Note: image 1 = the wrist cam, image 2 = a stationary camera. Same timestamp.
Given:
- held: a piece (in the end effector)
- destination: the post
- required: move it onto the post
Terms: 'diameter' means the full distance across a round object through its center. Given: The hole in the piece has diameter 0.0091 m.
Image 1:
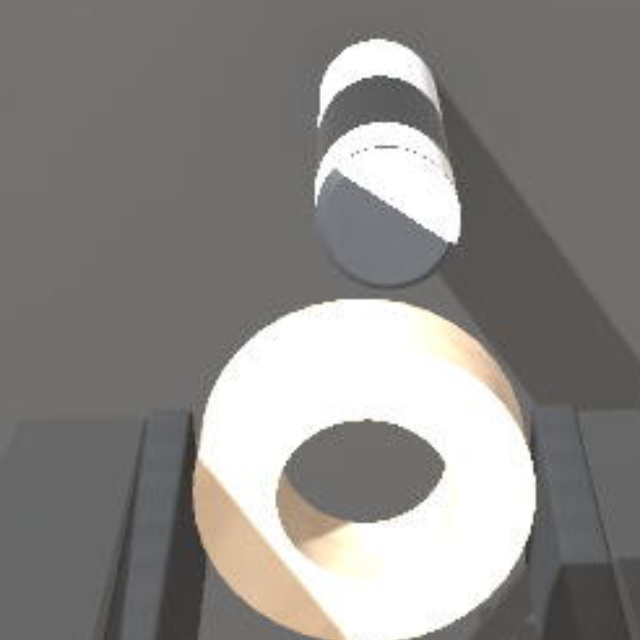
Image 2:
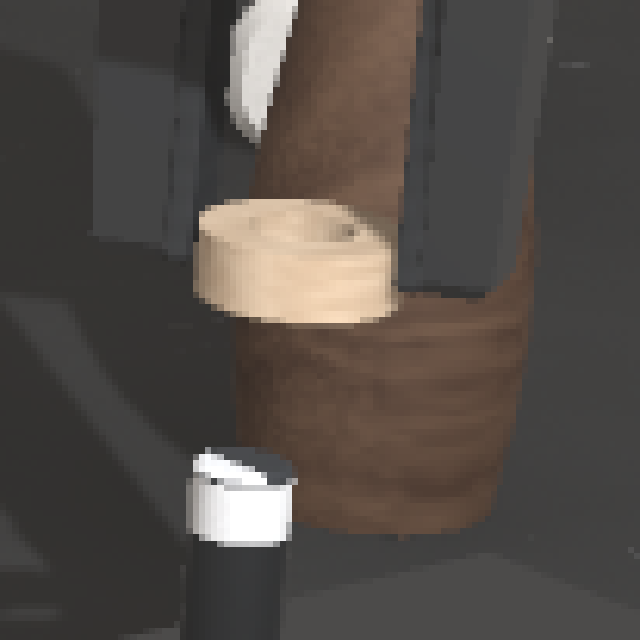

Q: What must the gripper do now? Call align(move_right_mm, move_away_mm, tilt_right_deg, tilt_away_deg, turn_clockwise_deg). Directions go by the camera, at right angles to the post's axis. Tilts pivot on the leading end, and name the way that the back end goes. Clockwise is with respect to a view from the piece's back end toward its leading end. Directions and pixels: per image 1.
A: align(1.9, -8.5, 0, 0, 0)
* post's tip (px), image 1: x=387, y=223
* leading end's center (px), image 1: x=364, y=449
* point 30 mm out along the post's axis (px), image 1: x=404, y=453
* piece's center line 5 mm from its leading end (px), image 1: x=365, y=492
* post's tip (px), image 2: x=244, y=461
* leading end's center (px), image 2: x=297, y=296
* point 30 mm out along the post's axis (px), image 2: x=271, y=110
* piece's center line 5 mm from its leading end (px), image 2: x=302, y=238
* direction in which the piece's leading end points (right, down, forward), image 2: [-0.07, 0.94, 0.33]
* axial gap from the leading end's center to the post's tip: 12.1 mm
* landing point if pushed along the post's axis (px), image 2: x=286, y=435
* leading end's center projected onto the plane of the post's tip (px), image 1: x=362, y=360
